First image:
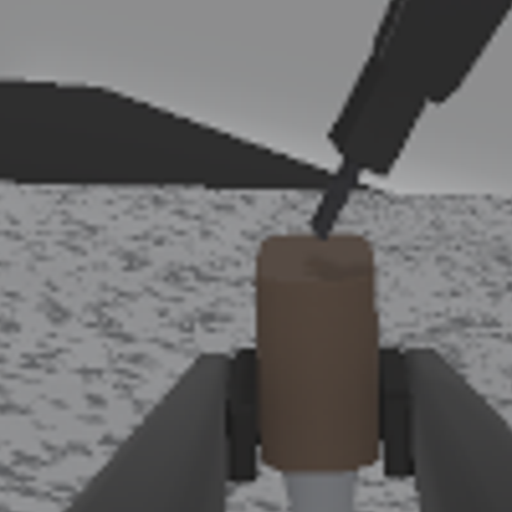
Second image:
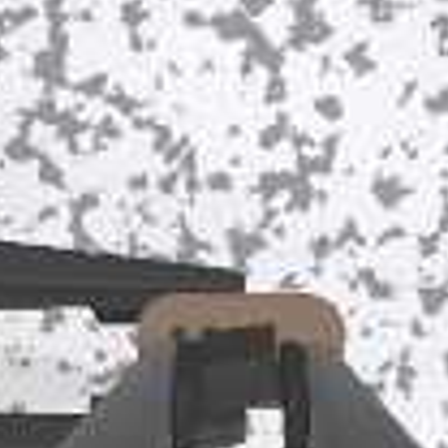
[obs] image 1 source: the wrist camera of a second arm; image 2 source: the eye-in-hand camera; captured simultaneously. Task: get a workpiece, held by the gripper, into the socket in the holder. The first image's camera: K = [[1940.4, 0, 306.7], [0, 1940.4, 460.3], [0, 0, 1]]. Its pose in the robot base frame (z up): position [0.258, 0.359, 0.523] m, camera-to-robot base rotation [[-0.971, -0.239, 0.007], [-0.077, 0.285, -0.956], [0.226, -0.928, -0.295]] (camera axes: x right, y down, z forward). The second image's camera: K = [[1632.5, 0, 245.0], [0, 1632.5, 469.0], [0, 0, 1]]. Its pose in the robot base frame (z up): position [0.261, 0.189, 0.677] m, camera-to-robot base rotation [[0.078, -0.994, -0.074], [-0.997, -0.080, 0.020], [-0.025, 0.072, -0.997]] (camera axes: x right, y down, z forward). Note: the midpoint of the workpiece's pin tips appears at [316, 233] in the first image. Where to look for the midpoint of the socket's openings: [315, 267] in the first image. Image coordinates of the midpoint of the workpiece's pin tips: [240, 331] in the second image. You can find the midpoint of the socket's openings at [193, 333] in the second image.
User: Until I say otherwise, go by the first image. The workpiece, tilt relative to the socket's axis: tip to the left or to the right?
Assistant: left

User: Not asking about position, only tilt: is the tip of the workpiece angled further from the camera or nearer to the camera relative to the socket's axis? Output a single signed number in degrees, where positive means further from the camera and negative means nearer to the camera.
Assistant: -1

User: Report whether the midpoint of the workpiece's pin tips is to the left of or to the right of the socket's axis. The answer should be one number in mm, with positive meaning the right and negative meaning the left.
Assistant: 0.2

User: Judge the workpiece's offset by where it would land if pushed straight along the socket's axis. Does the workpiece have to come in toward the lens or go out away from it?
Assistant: in

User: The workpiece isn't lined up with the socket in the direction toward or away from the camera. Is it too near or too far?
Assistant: Too far
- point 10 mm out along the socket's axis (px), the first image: [311, 146]
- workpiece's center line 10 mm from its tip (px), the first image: [371, 128]
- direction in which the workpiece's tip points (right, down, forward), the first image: [-0.46, 0.85, 0.24]
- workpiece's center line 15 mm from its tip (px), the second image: [240, 365]
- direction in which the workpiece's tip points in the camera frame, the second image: [0.00, -0.32, 0.95]
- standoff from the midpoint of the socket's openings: 1.9 mm
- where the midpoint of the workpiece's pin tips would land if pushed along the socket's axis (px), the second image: [240, 335]
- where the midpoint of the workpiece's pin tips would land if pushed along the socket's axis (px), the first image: [317, 255]
